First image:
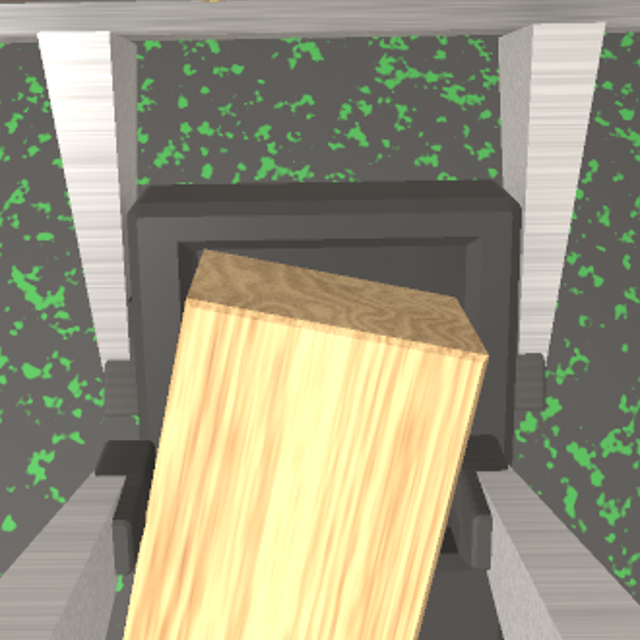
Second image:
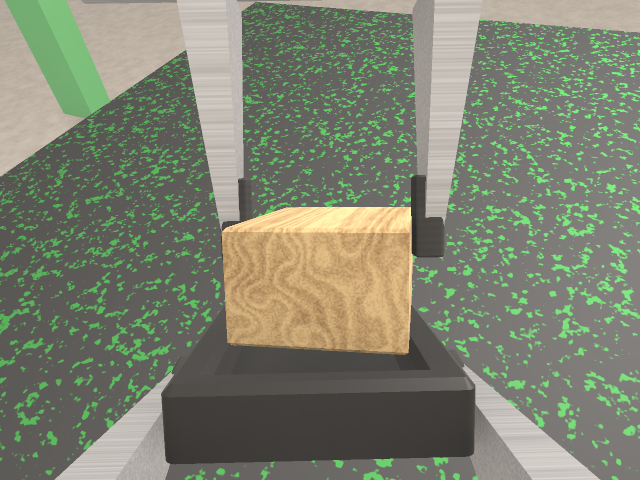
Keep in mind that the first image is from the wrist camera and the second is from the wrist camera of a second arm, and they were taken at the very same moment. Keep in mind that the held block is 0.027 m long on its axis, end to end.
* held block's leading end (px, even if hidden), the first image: (298, 422)
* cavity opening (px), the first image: (330, 412)
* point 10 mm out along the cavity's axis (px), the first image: (333, 441)
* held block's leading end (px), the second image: (334, 315)
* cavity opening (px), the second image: (314, 328)
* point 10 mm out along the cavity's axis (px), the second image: (314, 291)
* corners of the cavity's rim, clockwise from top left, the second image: (247, 303), (382, 300), (419, 366), (210, 371)
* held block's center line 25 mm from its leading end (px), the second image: (333, 222)
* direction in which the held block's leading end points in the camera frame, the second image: [0.02, 0.99, 0.15]
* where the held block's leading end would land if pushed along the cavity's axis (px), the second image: (334, 327)
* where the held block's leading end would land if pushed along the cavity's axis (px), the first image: (298, 412)

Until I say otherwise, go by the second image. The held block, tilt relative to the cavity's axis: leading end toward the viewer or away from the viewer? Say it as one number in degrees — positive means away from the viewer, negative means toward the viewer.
1

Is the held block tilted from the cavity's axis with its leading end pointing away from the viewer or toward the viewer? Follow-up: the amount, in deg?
away, 1°

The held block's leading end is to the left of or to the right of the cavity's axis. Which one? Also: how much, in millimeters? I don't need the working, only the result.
right, 5.4 mm

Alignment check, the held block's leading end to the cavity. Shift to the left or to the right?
left

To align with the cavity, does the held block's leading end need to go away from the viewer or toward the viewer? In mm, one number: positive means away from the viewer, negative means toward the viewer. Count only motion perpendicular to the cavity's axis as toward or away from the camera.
0.1

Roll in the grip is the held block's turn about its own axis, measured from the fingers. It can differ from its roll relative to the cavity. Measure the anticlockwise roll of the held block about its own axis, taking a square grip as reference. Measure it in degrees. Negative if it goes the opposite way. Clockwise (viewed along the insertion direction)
-12

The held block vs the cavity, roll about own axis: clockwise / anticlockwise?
clockwise

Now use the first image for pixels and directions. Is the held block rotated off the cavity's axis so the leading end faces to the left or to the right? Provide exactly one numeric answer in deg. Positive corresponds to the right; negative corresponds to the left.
0
